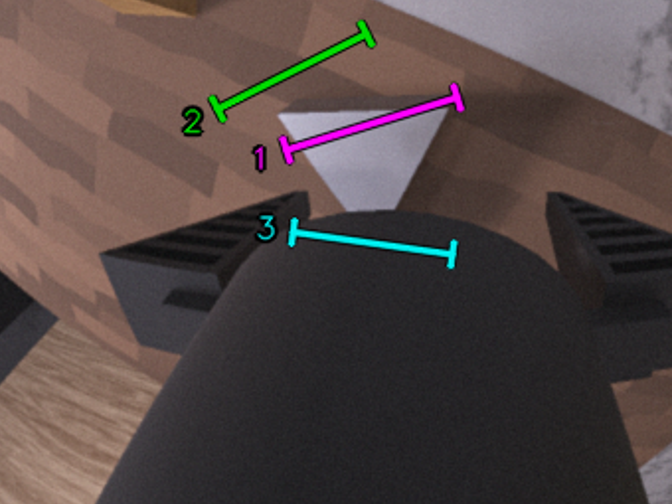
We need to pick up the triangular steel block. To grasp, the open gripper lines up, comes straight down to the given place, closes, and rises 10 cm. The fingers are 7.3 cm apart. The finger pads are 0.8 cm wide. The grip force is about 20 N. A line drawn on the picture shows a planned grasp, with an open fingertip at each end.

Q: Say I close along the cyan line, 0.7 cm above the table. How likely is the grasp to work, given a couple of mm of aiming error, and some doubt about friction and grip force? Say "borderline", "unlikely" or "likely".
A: unlikely
